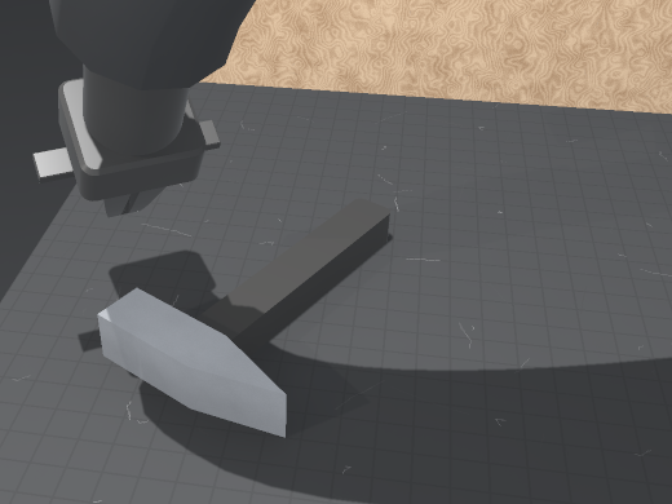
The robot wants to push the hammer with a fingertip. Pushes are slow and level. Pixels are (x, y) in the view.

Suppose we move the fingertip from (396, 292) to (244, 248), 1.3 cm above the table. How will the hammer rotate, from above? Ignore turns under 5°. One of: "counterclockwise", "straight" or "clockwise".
counterclockwise
